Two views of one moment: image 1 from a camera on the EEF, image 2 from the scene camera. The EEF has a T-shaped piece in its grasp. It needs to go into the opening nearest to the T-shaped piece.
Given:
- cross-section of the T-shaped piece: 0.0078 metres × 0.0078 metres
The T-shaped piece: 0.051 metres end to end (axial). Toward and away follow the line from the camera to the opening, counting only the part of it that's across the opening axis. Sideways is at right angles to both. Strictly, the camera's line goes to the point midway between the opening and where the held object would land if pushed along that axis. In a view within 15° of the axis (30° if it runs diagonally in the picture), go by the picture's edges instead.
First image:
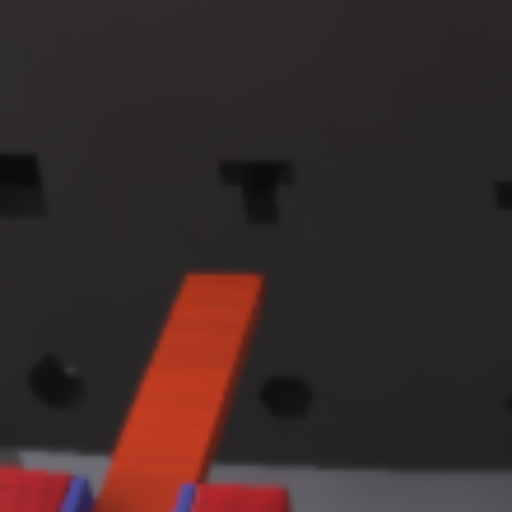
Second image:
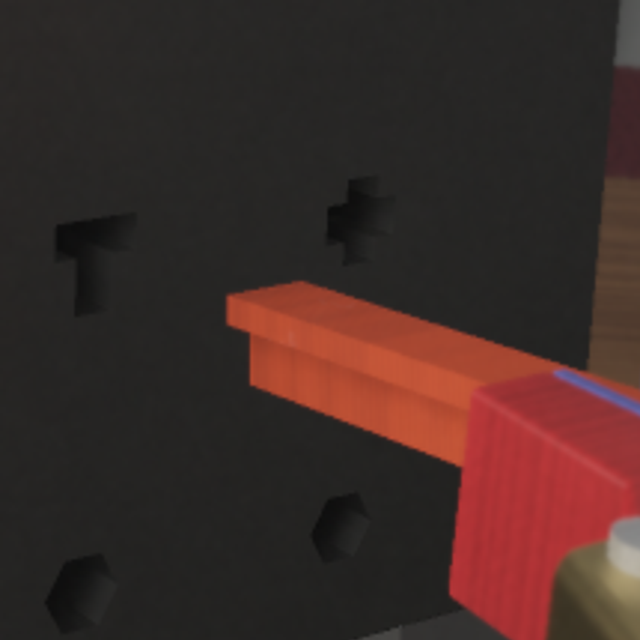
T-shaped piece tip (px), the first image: [229, 306]
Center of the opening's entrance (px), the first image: [259, 193]
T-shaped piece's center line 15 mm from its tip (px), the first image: [198, 395]
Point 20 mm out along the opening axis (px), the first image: [224, 296]
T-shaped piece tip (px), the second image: [264, 334]
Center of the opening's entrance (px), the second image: [94, 266]
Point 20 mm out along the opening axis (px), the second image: [240, 331]
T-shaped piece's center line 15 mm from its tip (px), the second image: [395, 381]
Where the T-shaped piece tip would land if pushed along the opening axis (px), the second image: [103, 263]
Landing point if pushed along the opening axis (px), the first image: [267, 192]

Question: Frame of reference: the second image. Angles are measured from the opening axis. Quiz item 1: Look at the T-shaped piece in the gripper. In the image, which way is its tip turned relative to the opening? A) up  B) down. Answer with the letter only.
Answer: B

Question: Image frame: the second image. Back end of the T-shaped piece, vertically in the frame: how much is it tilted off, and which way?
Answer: 3°, up

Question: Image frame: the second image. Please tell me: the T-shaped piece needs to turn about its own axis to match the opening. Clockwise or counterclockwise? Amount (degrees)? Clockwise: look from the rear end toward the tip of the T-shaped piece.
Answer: 0°

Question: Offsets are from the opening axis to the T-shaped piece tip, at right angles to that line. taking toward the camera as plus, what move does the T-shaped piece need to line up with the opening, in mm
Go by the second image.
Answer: +1 mm

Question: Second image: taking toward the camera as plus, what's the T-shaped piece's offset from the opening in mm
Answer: -1 mm

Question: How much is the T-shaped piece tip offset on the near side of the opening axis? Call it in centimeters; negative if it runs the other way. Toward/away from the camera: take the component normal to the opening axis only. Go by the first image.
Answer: 0.0
